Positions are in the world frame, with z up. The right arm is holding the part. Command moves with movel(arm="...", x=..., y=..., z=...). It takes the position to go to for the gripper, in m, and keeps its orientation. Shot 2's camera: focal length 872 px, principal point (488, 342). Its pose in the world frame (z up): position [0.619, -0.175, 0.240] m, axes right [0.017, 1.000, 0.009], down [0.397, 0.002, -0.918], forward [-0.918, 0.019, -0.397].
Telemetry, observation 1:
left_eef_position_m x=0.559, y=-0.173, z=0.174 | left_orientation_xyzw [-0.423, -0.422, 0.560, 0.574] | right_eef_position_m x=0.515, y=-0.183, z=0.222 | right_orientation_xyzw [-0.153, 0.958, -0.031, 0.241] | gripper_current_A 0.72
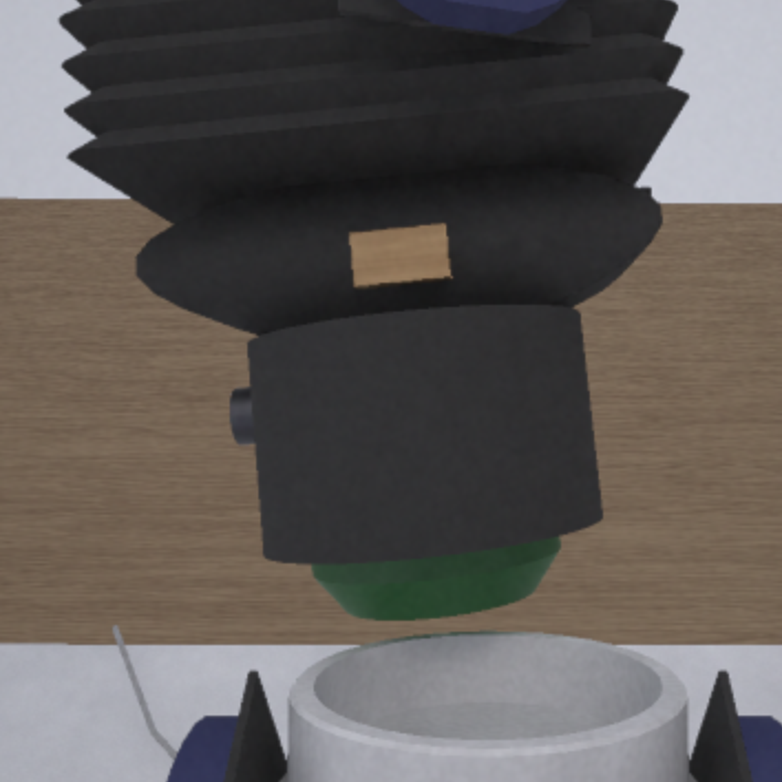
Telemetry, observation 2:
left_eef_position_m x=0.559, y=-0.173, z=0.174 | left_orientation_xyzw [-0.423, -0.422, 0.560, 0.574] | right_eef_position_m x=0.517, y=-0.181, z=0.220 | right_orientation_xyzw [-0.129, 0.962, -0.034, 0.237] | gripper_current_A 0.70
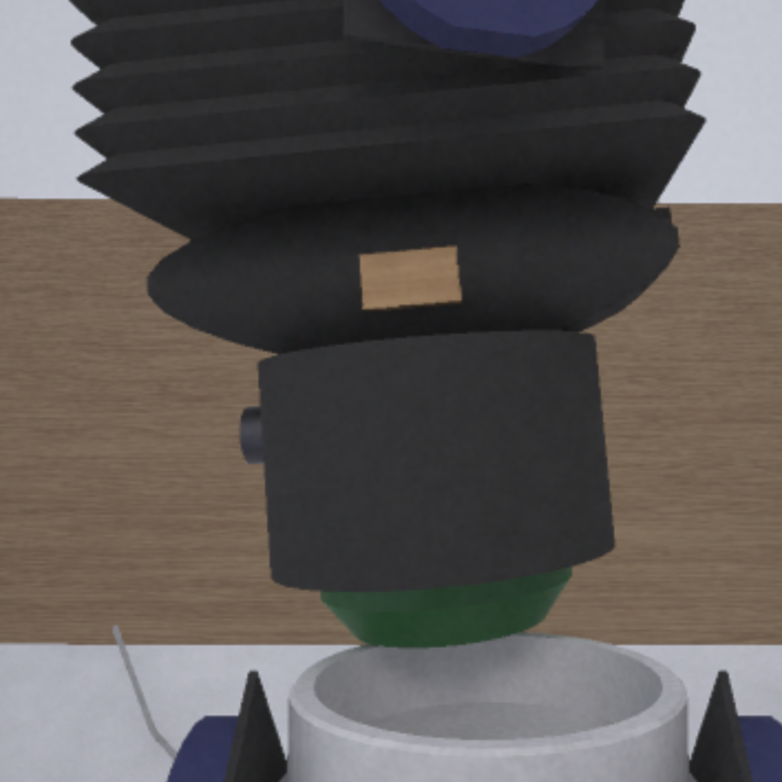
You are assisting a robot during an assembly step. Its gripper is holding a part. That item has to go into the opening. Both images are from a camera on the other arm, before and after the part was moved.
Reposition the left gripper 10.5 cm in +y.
movel(arm="left", x=0.559, y=-0.068, z=0.174)
